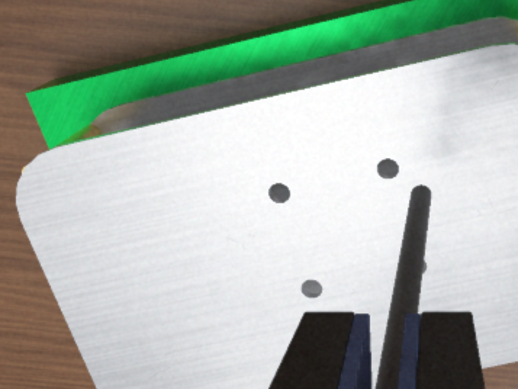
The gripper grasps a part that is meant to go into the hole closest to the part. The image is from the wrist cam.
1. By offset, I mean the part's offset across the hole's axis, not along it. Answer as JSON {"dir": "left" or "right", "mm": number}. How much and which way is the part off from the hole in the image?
{"dir": "right", "mm": 8}

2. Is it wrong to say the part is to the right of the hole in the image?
No

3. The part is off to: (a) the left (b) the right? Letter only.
b
